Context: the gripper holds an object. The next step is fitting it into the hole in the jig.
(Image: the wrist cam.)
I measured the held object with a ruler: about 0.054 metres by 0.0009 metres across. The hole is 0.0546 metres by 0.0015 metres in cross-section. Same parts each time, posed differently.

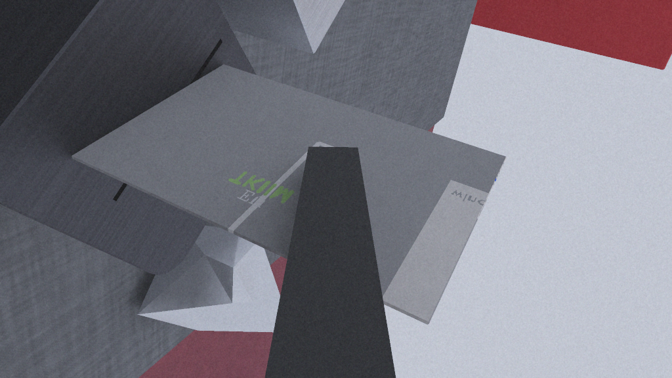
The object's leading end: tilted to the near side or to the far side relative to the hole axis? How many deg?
0°

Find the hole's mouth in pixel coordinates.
x=171, y=115

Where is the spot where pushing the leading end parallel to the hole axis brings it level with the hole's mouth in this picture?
x=157, y=104

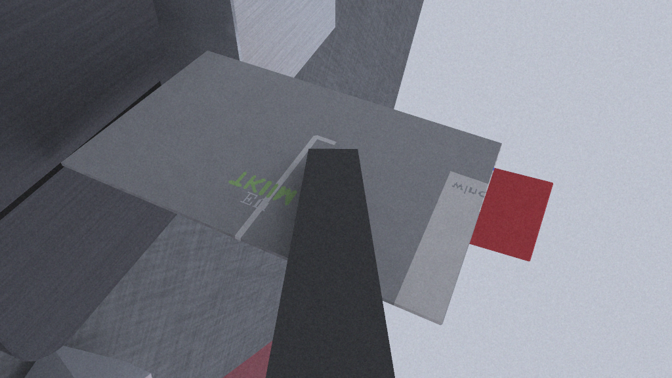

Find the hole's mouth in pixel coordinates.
x=90, y=141

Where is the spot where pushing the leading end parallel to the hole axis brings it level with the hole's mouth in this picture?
x=133, y=96

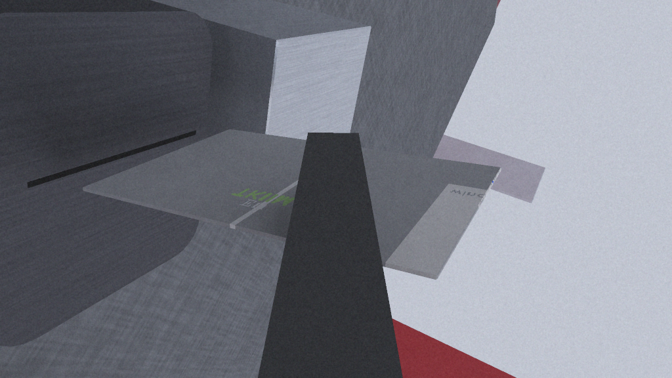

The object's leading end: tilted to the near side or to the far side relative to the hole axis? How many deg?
7° to the far side

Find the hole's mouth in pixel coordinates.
x=126, y=154

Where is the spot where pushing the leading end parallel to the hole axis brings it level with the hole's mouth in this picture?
x=151, y=148

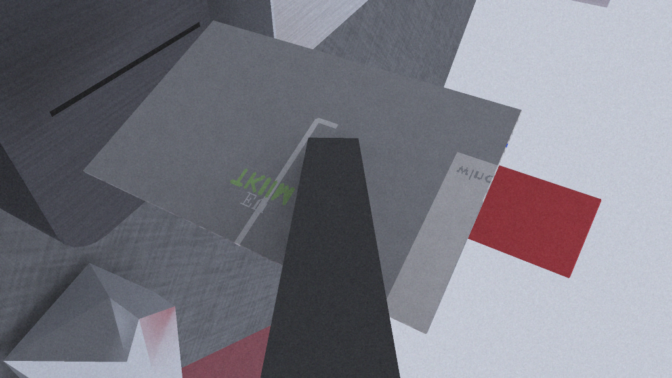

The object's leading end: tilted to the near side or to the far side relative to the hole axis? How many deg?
0°

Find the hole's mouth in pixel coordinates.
x=134, y=63

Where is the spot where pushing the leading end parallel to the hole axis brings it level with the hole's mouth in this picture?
x=115, y=75

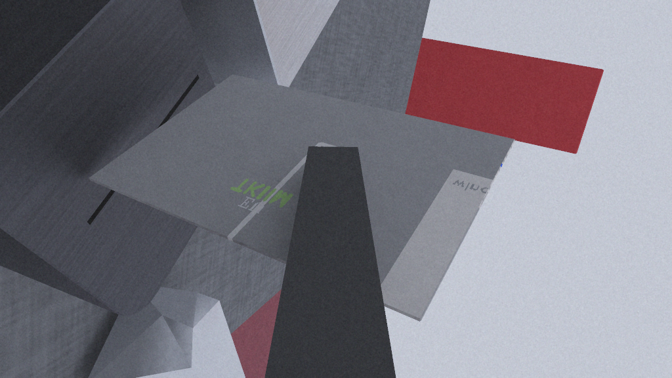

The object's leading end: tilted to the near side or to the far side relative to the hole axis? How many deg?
10° to the far side

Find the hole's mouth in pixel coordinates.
x=148, y=142

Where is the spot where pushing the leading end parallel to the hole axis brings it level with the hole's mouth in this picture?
x=155, y=117

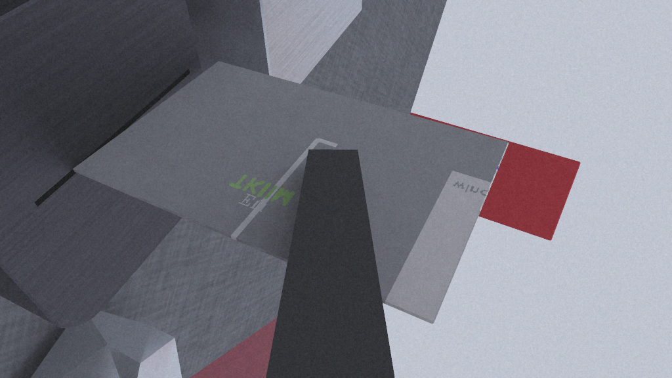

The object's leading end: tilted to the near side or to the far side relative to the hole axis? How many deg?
4° to the far side

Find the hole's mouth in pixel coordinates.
x=123, y=128

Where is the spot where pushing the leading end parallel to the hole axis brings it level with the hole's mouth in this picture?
x=151, y=107

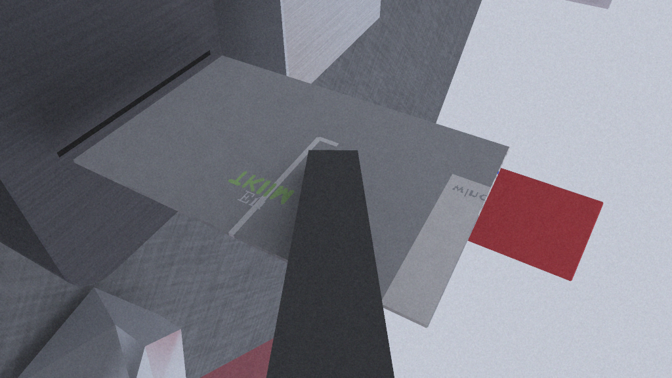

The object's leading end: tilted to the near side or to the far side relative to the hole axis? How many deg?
0°

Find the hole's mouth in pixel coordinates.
x=144, y=96

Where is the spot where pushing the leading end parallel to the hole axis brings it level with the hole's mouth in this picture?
x=144, y=96

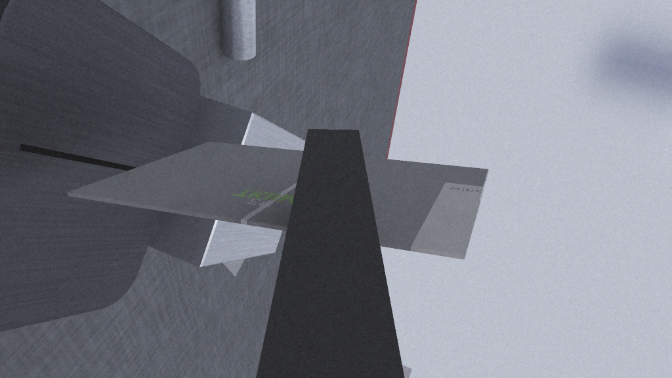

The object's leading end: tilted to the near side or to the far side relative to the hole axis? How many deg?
7° to the far side

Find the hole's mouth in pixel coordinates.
x=106, y=163

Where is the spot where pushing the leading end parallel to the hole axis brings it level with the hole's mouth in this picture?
x=120, y=152
